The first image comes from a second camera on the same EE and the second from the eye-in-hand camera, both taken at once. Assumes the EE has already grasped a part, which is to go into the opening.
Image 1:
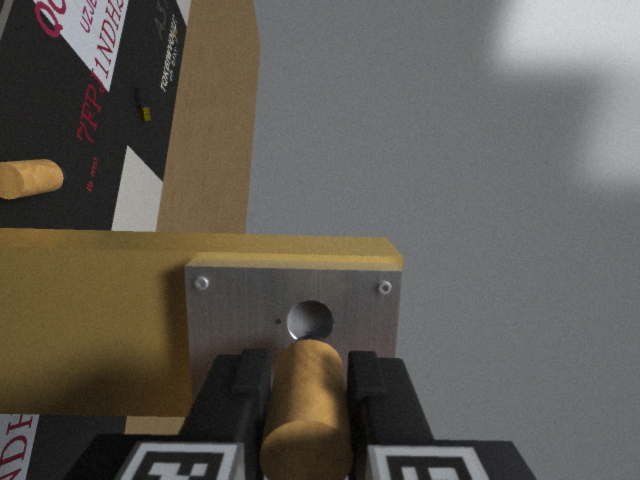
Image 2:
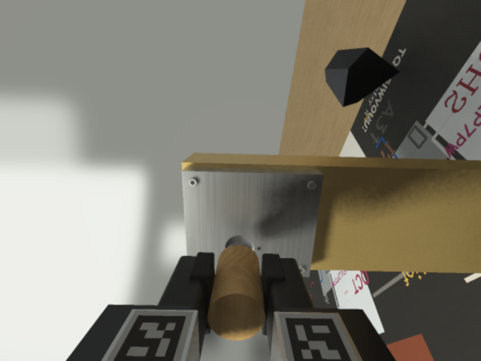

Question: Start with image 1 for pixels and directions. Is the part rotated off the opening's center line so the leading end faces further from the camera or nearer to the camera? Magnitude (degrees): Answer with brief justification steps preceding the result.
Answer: If it were straight, the part would be seen about 31° from end-on
It's seen about 33° from end-on
Its tail end leans 33 - 31 = 2° further from the camera, so its leading end points nearer to the camera
Answer: nearer, 2 deg
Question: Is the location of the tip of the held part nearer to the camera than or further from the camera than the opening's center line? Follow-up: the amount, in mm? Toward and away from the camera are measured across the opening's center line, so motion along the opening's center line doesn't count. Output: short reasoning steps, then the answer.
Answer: Image 1: leading end at (310, 353), opening at (310, 322)
Image 2: leading end at (238, 253), opening at (239, 247)
Let g be the gap along the axis, d the offset away from image 1's camera, and s the offset to the right in image 1
s ≈ 0.2 mm
In image 1 it looks 9.3 mm out along the axis: 0.44 g + 0.9 d = 9.3
In image 2 it looks 2.7 mm out along the axis: 0.56 g - 0.83 d - 0.01 s = 2.7
Solving: g = 11.7 mm, d = 4.6 mm
Answer: further, 4.6 mm
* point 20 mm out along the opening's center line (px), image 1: (309, 354)
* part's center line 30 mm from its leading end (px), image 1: (307, 430)
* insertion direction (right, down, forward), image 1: [-0.01, -0.22, 0.98]
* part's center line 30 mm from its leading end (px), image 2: (237, 300)
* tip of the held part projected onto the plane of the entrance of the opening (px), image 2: (239, 240)
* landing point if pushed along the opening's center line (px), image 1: (310, 334)
